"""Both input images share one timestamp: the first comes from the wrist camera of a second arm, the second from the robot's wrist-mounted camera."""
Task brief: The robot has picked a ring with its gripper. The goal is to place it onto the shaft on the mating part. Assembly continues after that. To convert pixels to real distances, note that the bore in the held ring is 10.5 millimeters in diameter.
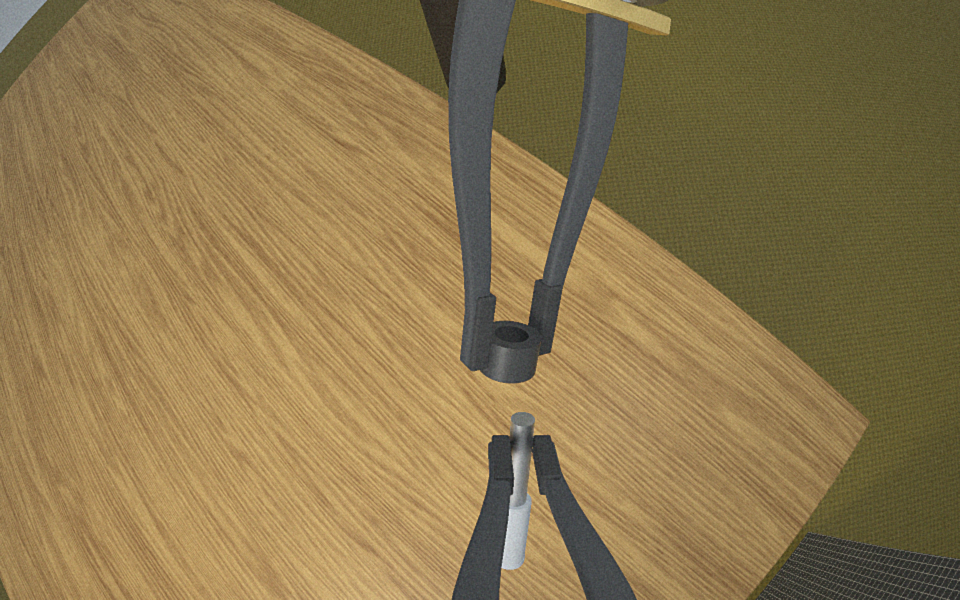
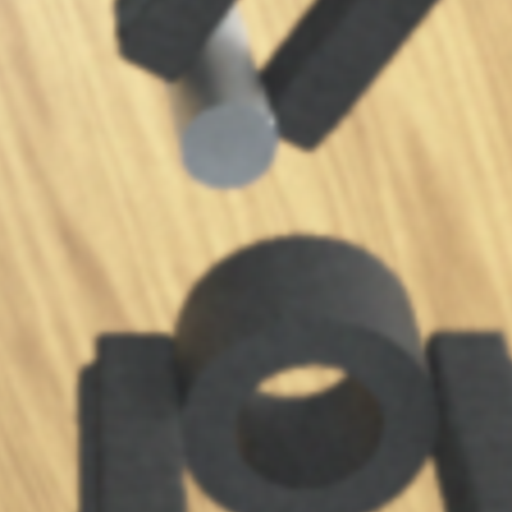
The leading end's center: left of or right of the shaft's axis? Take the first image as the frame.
left
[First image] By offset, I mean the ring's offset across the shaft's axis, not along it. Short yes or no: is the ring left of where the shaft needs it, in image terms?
Yes
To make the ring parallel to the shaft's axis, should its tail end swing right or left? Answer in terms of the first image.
left
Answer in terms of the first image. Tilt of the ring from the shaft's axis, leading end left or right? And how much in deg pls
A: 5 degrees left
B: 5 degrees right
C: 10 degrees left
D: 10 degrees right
A
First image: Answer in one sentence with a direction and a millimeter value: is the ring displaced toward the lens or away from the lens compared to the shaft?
It is displaced 3.5 mm away from the lens.
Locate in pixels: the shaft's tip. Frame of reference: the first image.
[522, 419]
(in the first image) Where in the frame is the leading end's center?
[506, 368]
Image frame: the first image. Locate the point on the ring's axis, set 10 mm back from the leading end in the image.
[510, 340]
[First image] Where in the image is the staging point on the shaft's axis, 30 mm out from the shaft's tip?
[529, 338]
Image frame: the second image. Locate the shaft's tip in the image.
[229, 147]
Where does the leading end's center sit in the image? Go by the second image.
[295, 337]
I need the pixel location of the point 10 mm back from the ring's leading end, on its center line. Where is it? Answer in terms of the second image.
[306, 412]
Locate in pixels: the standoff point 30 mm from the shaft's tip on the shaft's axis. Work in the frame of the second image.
[286, 367]
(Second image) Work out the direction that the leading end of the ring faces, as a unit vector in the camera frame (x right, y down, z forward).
[-0.01, -0.32, 0.95]
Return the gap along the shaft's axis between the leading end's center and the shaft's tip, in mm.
17.0
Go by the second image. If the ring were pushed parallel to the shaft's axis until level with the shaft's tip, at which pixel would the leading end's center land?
[262, 216]
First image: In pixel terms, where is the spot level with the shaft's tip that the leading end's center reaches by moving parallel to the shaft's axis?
[504, 411]
